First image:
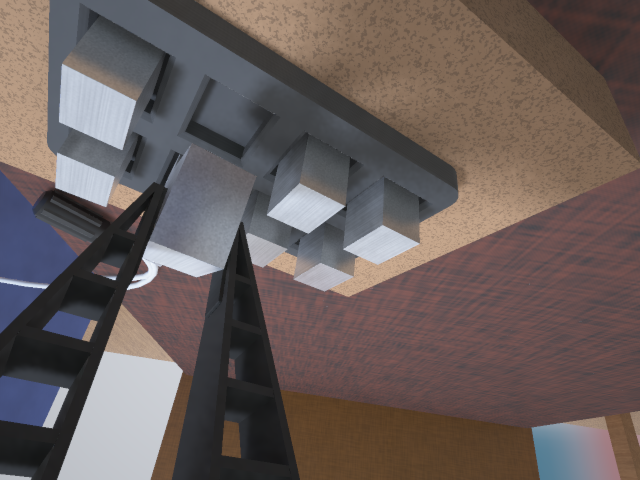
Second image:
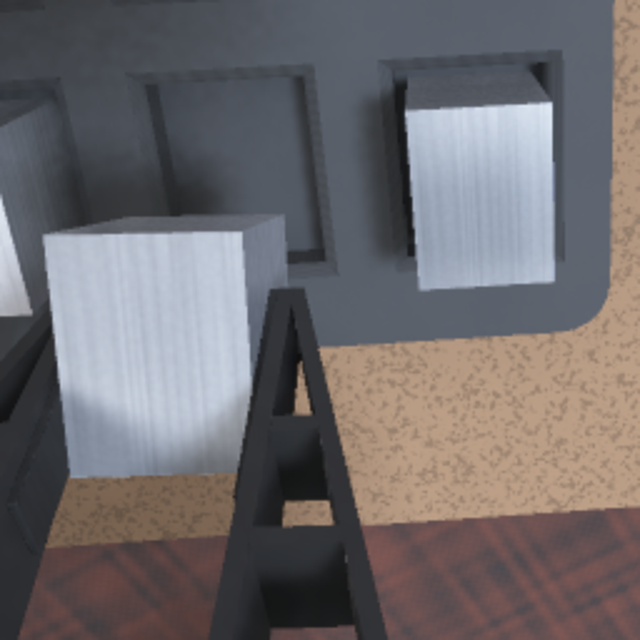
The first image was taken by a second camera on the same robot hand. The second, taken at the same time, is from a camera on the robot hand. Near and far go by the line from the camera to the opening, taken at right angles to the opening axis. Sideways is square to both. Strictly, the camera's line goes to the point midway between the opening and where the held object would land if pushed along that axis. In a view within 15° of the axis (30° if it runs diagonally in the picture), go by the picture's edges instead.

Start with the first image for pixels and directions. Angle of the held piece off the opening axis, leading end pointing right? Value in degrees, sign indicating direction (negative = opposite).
2

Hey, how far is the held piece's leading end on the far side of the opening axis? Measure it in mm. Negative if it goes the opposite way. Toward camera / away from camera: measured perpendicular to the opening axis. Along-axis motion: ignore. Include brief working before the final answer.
The first image: leading end at [211, 174], opening at [226, 126]
The second image: leading end at [214, 312], opening at [237, 180]
Let g be the gap along the axis, d the offset away from the first image's camera, and s the offset to the right in the first image
s ≈ 0.7 mm
In the first image it looks 14.8 mm out along the axis: 0.72 g + 0.69 d = 14.8
In the second image it looks 16.1 mm out along the axis: 0.31 g - 0.63 d + 0.71 s = 16.1
Solving: g = 30.1 mm, d = -10.0 mm
Answer: -10.0

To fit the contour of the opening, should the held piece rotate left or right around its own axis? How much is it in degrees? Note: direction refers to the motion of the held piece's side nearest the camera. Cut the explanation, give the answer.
left, 3 degrees

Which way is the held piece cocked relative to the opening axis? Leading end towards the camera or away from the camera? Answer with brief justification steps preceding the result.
Leading end at [211, 174]
20 mm back along its center line: [187, 233]
If it were straight, that would be at [192, 228]
The difference has a component of 7.4 px away from the camera
At about 1.67 px/mm, that's 7.4 / 1.67 = 4.4 mm
Its back end leans asin(4.4 / 20) = 13° that way, so its leading end points towards the camera
Answer: towards
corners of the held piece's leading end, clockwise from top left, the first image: [192, 142], [256, 176], [226, 198], [171, 172]
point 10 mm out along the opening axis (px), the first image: [219, 146]
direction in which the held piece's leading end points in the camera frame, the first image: [0.25, -0.90, 0.35]
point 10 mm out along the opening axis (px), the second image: [225, 197]
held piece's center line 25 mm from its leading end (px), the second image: [163, 350]
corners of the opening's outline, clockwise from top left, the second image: [141, 87], [301, 78], [324, 265], [177, 274]
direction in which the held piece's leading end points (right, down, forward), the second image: [-0.05, -0.22, 0.98]
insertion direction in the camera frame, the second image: [-0.05, -0.43, 0.90]
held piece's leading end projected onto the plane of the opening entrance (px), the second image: [251, 241]
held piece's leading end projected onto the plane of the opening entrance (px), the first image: [234, 108]

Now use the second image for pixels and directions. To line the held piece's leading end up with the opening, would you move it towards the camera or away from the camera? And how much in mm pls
towards, 7.7 mm

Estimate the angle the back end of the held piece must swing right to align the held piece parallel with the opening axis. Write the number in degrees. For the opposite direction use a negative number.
7

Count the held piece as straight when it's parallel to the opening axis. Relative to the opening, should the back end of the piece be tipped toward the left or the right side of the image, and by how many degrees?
Toward the right side, 7 degrees
